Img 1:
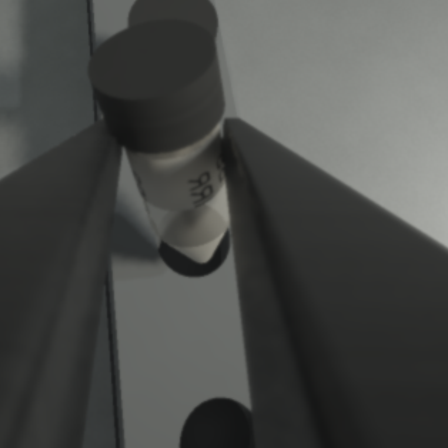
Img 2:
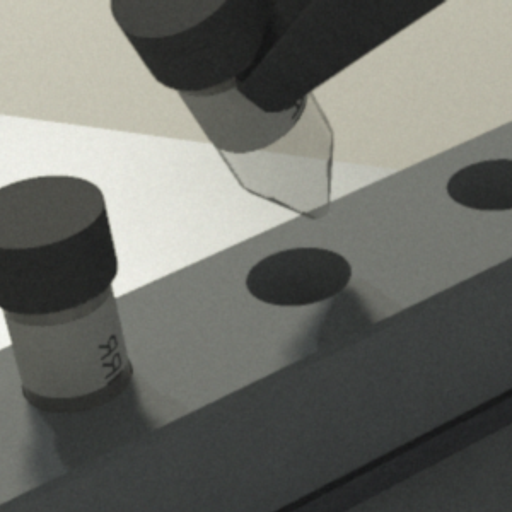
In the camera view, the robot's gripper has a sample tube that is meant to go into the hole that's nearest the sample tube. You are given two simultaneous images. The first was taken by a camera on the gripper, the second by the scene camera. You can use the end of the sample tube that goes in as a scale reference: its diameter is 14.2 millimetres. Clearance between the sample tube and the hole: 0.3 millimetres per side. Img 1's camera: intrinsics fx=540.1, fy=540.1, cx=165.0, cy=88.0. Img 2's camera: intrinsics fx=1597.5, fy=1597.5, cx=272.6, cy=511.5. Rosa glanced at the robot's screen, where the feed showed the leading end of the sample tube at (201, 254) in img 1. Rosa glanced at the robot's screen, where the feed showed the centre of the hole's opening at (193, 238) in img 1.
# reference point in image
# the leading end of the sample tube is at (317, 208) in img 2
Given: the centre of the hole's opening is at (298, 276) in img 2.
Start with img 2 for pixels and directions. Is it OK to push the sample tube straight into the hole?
No. Swing the sample tube's rear end 17° to the right and 20° away from the viewer, pivoting on its tip. Shift the sample tube 4 mm to the left and 3 mm toward the viewer. Then guide it straight in.
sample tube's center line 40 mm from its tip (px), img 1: (159, 87)
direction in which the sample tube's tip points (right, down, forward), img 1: [0.19, 0.76, 0.62]
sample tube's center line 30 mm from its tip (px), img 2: (230, 66)
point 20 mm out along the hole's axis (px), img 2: (282, 147)
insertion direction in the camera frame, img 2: [0.12, 0.75, 0.65]
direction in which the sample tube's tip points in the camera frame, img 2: [0.38, 0.42, 0.82]
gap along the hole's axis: 9 mm
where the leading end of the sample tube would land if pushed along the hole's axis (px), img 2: (323, 262)
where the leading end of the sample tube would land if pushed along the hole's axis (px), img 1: (199, 262)
